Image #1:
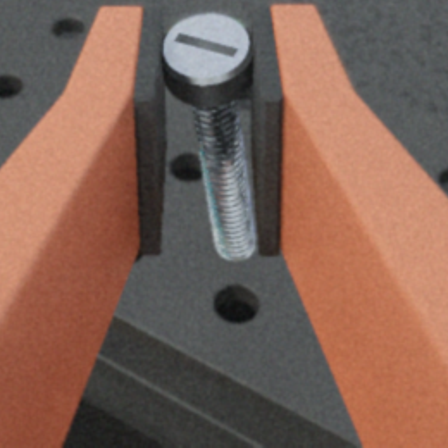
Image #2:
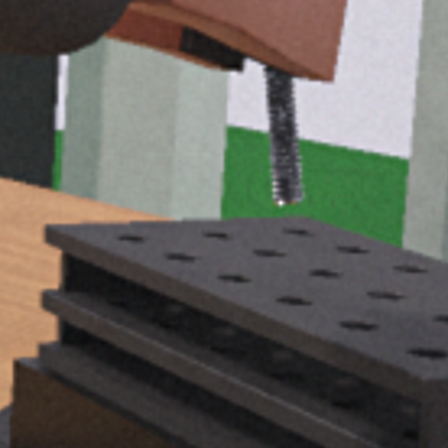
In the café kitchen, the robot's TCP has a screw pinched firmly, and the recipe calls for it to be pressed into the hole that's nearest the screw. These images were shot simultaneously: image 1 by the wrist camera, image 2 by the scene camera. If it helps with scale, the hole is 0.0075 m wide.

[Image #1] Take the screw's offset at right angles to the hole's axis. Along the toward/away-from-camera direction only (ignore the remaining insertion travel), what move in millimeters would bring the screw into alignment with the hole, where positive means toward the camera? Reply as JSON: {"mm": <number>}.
{"mm": -4.7}

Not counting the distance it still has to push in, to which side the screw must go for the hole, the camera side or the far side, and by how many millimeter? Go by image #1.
To the far side, 4.7 mm.

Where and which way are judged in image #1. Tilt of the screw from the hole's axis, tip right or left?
right

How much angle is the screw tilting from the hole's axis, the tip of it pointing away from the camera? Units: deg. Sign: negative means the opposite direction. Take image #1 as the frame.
8

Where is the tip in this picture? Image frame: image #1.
[235, 244]

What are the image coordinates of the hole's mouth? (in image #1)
[236, 302]

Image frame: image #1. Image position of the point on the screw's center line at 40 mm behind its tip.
[209, 66]

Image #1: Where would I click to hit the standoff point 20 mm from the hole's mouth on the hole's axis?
[238, 220]

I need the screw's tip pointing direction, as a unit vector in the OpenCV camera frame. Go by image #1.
[0.15, 0.72, 0.68]

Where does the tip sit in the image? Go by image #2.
[288, 200]

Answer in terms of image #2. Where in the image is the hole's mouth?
[294, 300]

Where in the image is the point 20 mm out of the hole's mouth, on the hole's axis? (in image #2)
[302, 199]

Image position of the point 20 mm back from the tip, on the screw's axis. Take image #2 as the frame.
[280, 97]

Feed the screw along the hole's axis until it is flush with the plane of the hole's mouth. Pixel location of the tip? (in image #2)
[281, 303]

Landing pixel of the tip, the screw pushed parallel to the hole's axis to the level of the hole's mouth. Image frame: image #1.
[233, 327]

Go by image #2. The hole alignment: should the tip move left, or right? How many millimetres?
right, 2.6 mm

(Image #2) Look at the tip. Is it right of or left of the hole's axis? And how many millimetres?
left, 2.6 mm
